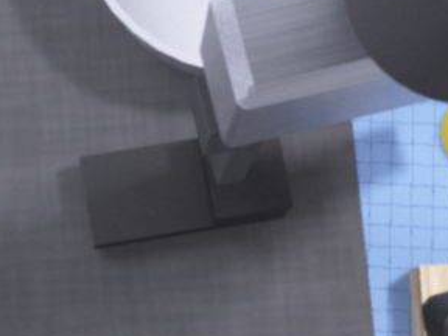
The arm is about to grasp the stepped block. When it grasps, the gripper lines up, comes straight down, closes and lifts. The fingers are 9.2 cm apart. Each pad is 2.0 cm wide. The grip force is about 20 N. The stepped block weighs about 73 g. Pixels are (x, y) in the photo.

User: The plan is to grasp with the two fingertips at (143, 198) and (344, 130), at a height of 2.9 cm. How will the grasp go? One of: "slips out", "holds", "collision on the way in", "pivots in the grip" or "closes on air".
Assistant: holds
